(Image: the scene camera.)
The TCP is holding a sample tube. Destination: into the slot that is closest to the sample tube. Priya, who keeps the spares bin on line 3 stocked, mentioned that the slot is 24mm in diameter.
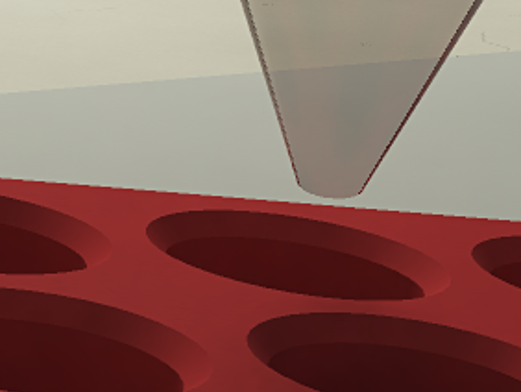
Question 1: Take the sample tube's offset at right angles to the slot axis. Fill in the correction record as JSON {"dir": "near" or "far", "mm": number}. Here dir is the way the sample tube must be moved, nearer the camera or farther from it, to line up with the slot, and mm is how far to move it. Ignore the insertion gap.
{"dir": "far", "mm": 8}
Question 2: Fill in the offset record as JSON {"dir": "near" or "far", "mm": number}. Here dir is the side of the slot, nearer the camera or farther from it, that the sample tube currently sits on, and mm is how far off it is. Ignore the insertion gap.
{"dir": "near", "mm": 8}
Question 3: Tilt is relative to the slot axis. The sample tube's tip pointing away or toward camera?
away
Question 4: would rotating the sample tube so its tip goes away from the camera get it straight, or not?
no
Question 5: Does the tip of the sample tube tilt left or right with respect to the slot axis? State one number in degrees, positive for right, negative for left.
2
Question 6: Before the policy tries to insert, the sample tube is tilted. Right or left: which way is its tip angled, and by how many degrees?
Right, 2 degrees
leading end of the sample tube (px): (330, 184)
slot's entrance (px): (298, 253)
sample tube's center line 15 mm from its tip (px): (351, 20)
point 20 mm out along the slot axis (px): (336, 34)
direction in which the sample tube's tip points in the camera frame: [-0.09, 0.85, 0.51]
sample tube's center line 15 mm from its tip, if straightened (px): (360, 13)
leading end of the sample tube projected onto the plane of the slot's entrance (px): (313, 279)
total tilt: 11°
